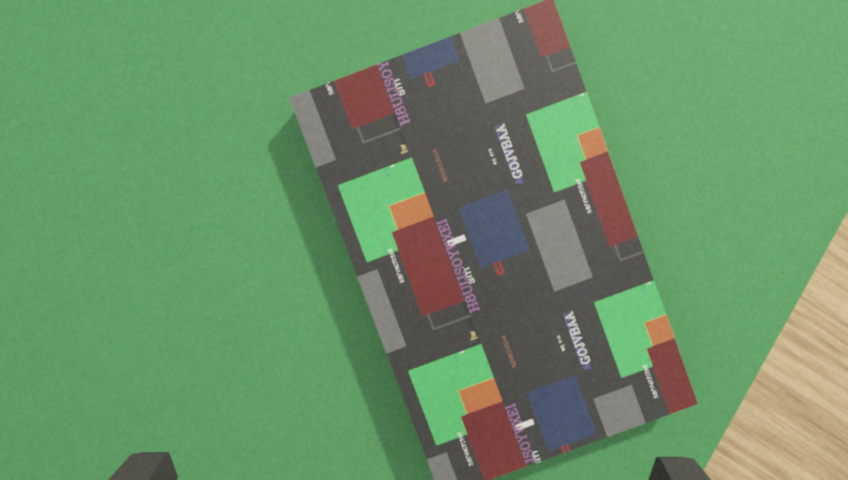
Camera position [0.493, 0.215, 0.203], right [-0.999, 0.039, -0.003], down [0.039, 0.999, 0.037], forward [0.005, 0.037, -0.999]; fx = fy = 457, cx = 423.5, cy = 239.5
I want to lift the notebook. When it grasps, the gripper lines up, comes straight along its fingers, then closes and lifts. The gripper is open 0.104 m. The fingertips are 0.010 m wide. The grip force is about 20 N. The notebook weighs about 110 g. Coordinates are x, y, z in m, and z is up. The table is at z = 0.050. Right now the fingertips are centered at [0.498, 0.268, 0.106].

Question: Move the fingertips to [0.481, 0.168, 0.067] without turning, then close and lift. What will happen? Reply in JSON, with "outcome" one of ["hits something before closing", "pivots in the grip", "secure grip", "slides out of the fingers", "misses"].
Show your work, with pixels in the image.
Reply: Open fingertips: [284, 60] and [637, 63]
Their height above the table: 0.017 m
Way in: clear.
Between the pads: nothing. They close 0.004 m short of it.
Answer: {"outcome": "misses"}

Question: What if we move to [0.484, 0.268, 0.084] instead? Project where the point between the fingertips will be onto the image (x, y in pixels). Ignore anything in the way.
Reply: [464, 420]
